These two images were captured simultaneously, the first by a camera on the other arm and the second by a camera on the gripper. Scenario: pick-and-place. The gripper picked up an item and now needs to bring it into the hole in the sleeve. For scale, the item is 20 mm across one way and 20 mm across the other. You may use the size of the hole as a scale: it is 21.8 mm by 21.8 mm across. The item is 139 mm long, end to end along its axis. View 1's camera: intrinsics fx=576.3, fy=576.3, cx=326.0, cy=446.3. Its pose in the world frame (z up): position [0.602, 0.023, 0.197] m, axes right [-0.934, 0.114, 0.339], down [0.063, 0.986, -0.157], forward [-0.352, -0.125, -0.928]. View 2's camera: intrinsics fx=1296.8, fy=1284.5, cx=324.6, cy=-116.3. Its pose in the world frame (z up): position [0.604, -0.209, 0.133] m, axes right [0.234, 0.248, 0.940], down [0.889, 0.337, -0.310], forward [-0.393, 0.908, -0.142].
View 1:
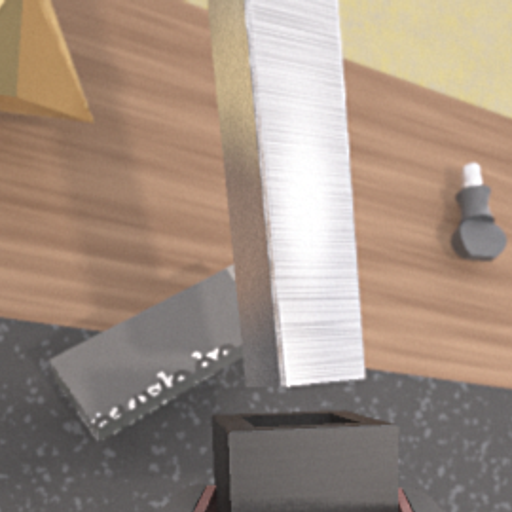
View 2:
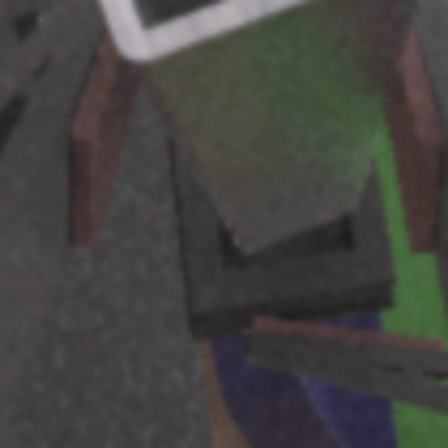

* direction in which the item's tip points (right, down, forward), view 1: [0.08, 0.99, 0.14]
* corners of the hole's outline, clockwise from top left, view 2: [206, 138], [334, 120], [356, 249], [222, 270]
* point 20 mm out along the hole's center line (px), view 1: [295, 325]
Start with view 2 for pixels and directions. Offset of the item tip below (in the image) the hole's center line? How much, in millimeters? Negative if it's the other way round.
-2
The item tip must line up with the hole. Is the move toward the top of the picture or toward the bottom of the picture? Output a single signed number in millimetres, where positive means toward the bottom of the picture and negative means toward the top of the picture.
2
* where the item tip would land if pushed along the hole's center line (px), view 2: [278, 182]
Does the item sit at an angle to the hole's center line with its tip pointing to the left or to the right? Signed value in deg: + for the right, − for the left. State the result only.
2
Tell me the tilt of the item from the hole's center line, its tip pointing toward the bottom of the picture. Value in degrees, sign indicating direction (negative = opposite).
-4
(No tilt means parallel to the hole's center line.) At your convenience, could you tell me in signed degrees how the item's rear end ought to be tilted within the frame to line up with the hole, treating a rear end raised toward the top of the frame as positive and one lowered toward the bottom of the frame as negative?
+4°
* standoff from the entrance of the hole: 8 mm
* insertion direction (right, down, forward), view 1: [0.01, 0.99, 0.16]
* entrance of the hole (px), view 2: [280, 193]
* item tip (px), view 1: [304, 382]
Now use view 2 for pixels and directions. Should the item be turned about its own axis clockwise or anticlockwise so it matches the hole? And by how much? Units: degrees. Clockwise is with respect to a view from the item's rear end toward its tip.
clockwise, 13°
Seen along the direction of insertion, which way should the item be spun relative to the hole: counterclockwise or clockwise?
It should be spun clockwise.
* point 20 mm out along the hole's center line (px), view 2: [281, 167]
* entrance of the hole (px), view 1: [296, 419]
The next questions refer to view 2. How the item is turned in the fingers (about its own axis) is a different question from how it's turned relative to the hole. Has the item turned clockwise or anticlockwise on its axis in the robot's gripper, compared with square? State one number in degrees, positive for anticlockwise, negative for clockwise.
23
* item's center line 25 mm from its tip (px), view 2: [274, 148]
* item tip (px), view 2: [278, 172]
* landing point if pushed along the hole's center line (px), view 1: [304, 418]
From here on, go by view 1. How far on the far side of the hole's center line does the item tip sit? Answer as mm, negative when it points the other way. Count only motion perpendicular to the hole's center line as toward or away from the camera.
1
